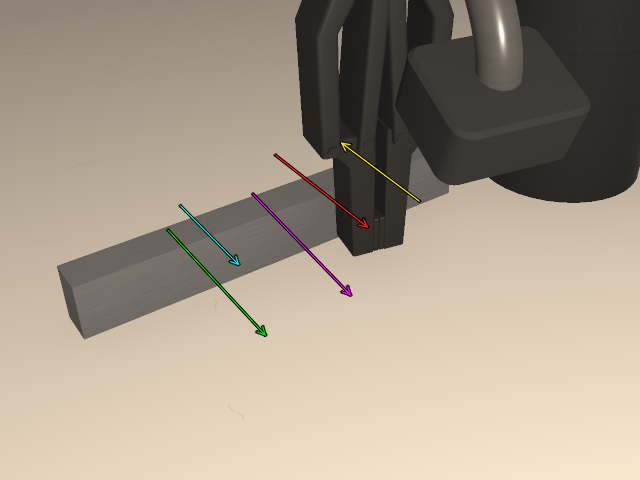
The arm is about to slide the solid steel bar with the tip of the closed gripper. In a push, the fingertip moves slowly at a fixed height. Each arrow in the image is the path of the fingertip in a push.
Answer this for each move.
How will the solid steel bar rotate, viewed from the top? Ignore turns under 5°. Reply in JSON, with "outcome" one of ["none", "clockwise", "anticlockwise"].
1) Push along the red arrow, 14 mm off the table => {"outcome": "clockwise"}
